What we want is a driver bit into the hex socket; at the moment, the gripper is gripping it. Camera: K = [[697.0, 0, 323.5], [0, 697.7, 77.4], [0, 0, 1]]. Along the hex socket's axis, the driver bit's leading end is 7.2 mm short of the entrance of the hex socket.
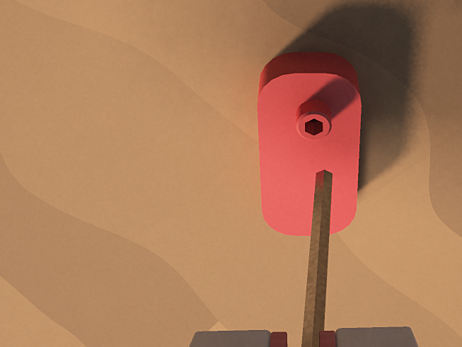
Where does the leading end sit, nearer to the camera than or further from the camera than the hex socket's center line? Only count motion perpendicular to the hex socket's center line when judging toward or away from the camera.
Further

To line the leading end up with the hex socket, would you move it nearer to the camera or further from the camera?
Nearer

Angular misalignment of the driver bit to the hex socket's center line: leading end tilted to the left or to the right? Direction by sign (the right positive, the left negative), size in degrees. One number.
4.7

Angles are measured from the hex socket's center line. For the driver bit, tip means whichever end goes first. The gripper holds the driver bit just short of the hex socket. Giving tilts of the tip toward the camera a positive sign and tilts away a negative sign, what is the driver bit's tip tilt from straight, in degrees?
+2.8°

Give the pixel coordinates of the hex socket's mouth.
x=314, y=127

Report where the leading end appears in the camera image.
x=324, y=175

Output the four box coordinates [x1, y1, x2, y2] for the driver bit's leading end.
[316, 169, 332, 182]

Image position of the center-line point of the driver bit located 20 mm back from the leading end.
x=317, y=270

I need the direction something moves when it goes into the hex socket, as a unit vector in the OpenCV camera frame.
[-0.03, -0.52, 0.85]

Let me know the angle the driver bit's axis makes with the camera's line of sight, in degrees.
42.2°

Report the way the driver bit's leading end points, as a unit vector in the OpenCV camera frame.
[0.05, -0.56, 0.83]

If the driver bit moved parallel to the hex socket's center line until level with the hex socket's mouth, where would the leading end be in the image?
x=323, y=149

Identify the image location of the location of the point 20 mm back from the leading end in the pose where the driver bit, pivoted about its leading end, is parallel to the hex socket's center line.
x=329, y=265
